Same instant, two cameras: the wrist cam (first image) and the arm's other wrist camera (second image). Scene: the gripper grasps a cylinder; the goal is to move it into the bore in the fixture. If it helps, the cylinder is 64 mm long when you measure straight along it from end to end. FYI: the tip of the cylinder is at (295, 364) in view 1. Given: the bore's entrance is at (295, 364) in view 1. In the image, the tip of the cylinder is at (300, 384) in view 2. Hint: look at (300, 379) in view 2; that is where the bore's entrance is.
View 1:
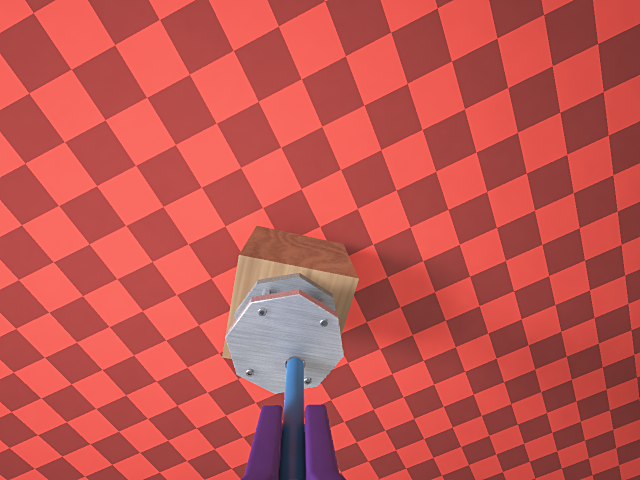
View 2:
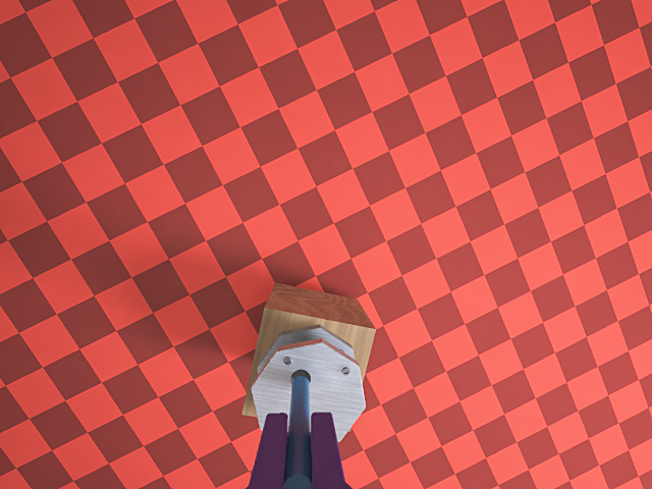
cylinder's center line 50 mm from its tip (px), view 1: (292, 450)
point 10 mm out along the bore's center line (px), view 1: (295, 377)
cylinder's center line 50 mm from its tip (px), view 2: (298, 454)
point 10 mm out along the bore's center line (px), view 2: (300, 389)
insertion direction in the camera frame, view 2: [-0.07, -0.12, 0.99]
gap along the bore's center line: 2.3 mm
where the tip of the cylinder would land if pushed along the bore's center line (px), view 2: (300, 381)
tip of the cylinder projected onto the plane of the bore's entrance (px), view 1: (295, 362)
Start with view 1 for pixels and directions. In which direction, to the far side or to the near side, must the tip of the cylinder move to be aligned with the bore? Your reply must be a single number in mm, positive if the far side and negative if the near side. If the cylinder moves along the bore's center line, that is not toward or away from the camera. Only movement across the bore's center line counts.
1.8
